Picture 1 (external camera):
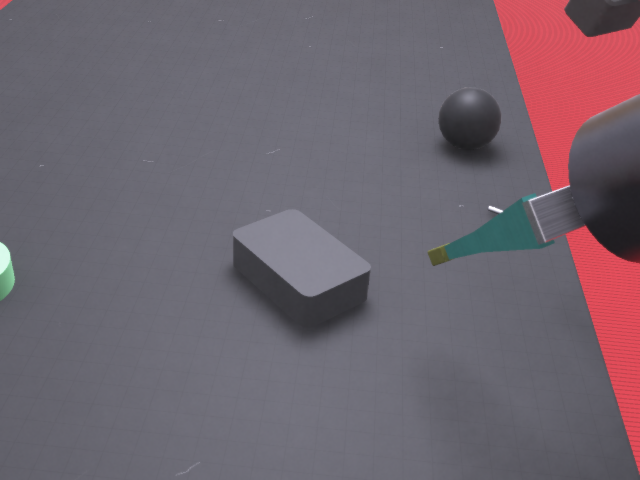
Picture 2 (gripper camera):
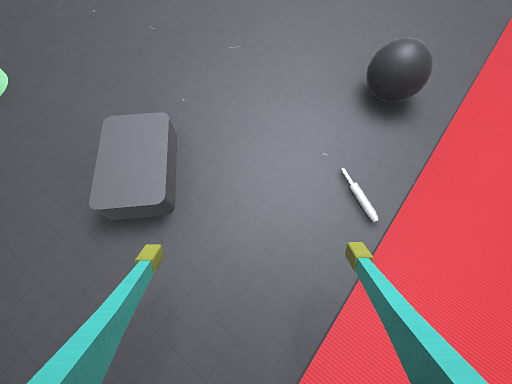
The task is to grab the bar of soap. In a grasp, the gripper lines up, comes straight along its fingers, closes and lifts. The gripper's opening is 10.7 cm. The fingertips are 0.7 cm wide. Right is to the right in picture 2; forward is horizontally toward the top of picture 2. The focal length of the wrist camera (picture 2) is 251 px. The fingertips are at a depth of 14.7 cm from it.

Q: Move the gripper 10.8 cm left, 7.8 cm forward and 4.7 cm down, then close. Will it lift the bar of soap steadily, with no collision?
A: Yes.

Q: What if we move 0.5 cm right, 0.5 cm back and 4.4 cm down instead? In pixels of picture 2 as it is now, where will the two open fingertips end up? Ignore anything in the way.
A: (188, 268) and (333, 267)

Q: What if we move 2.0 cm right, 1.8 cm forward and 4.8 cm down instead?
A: (211, 239) and (347, 237)

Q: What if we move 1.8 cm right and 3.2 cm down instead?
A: (204, 259) and (356, 257)

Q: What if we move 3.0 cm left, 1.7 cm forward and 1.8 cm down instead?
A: (131, 230) and (289, 228)

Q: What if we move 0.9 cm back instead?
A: (160, 267) and (347, 265)

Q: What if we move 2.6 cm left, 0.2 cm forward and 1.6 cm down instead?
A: (130, 253) and (296, 251)

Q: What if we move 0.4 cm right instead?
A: (169, 251) and (352, 249)

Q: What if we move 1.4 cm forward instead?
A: (166, 228) and (342, 226)
